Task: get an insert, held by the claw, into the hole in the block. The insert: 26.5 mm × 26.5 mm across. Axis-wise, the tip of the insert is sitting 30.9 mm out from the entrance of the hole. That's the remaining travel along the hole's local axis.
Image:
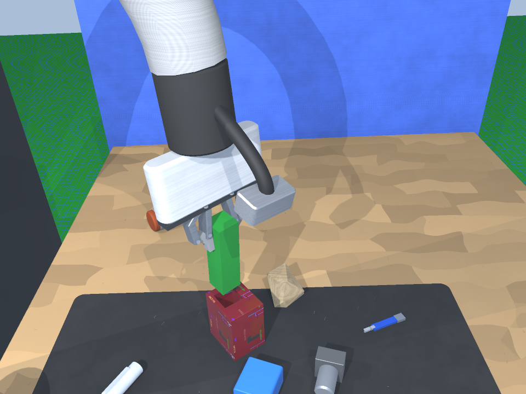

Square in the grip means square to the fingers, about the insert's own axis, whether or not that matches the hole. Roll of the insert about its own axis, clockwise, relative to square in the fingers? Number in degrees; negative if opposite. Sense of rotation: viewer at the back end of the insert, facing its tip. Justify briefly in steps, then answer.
Across its tip, its midline runs from (216, 288) to (233, 277)
Square in the fingers, that would run from (216, 288) to (233, 277)
So it's rolled about 0°
Answer: 0

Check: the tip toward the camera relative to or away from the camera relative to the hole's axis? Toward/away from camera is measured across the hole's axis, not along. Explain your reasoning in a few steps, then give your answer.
Tip at (225, 283), hole at (228, 296)
Gap along the axis ≈ 30.9 mm
Pushed straight in, it lands at (226, 301)
Its miss has a component of 4.5 px toward the camera
Scale that way ≈ 0.58 px/mm
Offset = 4.5 / 0.58 = 7.8 mm
Answer: Toward

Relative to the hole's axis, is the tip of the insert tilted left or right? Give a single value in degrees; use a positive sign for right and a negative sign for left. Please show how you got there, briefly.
Tip at (225, 283)
50 mm back along its center line: (223, 254)
If it were straight, that would be at (221, 251)
The difference has a component of 1.3 px right
At about 0.87 px/mm, that's 1.3 / 0.87 = 1.5 mm
Its back end leans asin(1.5 / 50) = 2° that way, so its tip points left
Answer: -2

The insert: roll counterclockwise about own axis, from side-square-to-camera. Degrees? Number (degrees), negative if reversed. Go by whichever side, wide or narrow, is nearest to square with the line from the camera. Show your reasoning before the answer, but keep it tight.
Across its tip, its midline runs from (216, 288) to (233, 277)
Square to the camera, that would run from (214, 284) to (235, 282)
So it's rolled about 36° counterclockwise
Answer: 36

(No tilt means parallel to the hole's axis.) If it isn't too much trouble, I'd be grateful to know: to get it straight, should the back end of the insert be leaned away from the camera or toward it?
Away

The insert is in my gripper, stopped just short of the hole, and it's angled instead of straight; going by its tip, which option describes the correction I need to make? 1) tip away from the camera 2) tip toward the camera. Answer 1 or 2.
2
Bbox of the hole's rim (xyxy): [213, 286, 243, 308]
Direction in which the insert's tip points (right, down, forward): [-0.01, 0.78, 0.62]
